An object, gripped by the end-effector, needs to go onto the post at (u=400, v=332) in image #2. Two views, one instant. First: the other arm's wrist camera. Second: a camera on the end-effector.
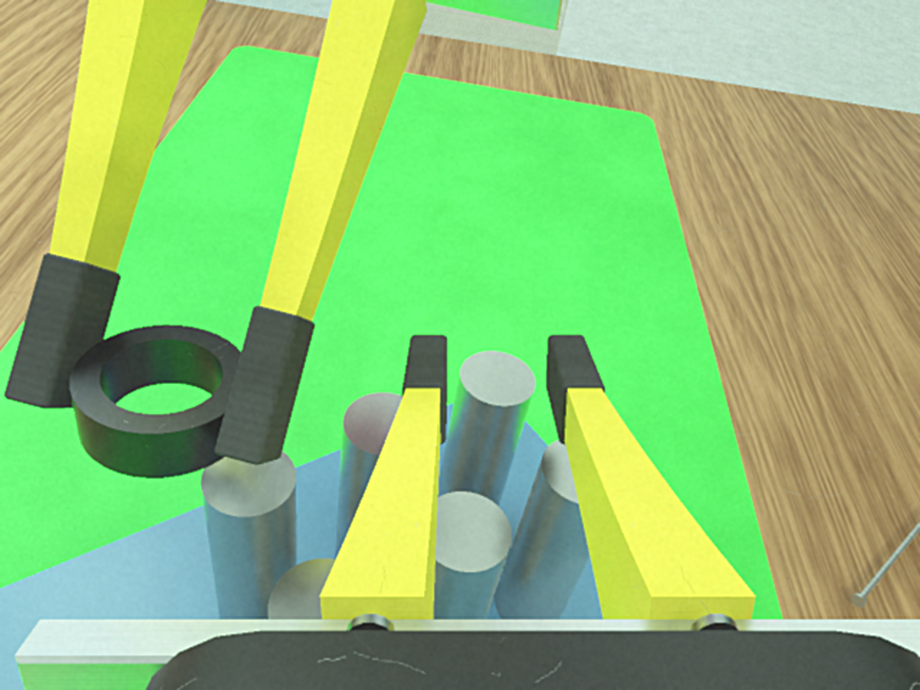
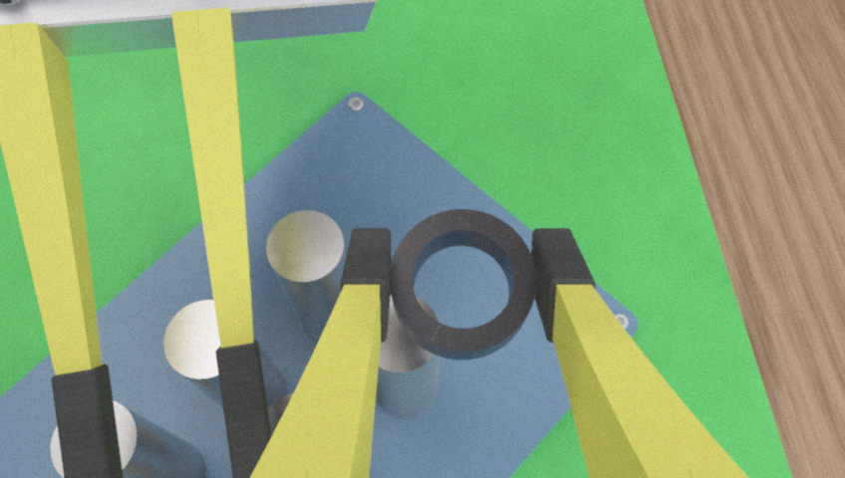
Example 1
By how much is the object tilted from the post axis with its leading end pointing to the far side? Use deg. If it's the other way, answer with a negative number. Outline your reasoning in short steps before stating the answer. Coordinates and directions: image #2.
Leading end at (461, 291)
10 mm back along its center line: (462, 279)
If it were straight, that would be at (463, 274)
The difference has a component of 4.6 px to the near side
At about 4.65 px/mm, that's 4.6 / 4.65 = 1.0 mm
Its top leans asin(1.0 / 10) = 6° that way, so its leading end points to the far side
Answer: 6
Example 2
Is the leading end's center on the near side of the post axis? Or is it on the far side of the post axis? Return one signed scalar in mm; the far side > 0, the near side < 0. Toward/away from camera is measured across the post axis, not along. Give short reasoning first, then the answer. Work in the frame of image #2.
Image #2: leading end at (461, 291), post at (400, 332)
Image #1: leading end at (166, 419), post at (249, 477)
Let g be the gap along the axis, d the offset away from image #2's camera, and s the offset to the right in image #2
s ≈ 13.6 mm
In image #2 it looks 7.1 mm out along the axis: 0.28 g + 0.95 d - 0.12 s = 7.1
In image #1 it looks 12.2 mm out along the axis: 0.61 g - 0.71 d + 0.36 s = 12.2
Solving: g = 16.9 mm, d = 4.2 mm
Answer: 4.2
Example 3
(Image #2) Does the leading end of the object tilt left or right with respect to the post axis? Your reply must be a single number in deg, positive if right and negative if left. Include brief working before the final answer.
Leading end at (461, 291)
10 mm back along its center line: (462, 279)
If it were straight, that would be at (463, 274)
The difference has a component of 0.3 px left
At about 4.96 px/mm, that's 0.3 / 4.96 = 0.1 mm
Its top leans asin(0.1 / 10) = 1° that way, so its leading end points right
Answer: 1
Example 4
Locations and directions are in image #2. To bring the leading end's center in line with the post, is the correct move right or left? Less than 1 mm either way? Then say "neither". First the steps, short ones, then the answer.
Leading end at (461, 291), post at (400, 332)
Gap along the axis ≈ 17.0 mm
Pushed straight on, it lands at (458, 315)
Its miss has a component of 58.4 px right
Scale that way ≈ 4.3 px/mm
Offset = 58.4 / 4.3 = 13.6 mm
Answer: left
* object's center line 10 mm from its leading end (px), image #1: (163, 378)
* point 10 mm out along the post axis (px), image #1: (247, 446)
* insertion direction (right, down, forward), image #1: [-0.14, 0.73, 0.67]
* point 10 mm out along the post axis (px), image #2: (398, 319)
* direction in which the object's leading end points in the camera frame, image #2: [0.01, 0.30, 0.95]
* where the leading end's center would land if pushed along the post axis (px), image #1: (176, 476)
